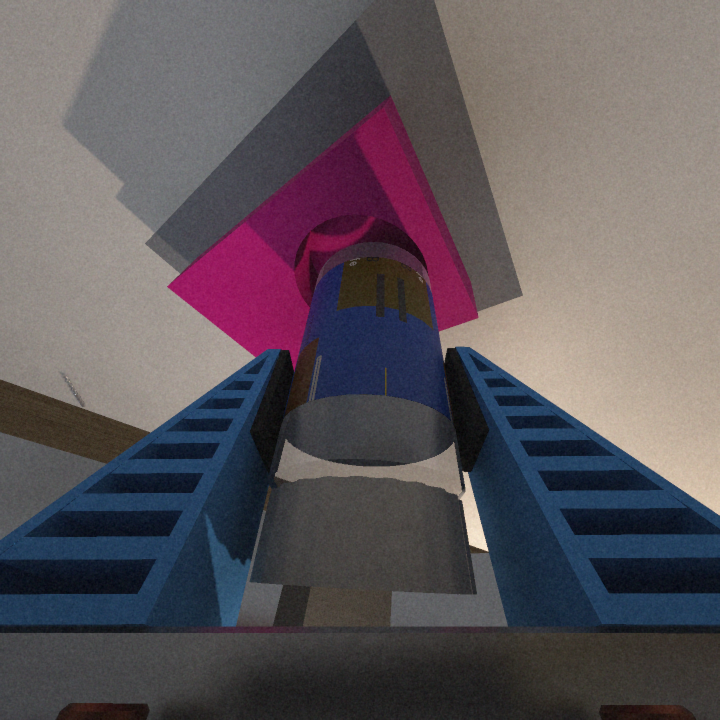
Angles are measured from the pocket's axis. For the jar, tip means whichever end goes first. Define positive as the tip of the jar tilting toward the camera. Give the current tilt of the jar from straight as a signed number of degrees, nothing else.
2.0
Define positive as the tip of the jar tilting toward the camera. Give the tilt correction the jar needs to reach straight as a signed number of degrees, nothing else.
-2.0
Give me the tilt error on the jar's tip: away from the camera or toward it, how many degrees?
Toward the camera, 2.0°
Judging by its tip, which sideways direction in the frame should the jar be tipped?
Right
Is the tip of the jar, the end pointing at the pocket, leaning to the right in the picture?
No
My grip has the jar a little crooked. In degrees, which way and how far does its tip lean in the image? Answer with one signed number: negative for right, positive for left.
5.5°
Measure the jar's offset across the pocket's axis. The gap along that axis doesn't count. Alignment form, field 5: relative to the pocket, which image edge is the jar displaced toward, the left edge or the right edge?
Right edge
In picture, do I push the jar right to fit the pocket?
No
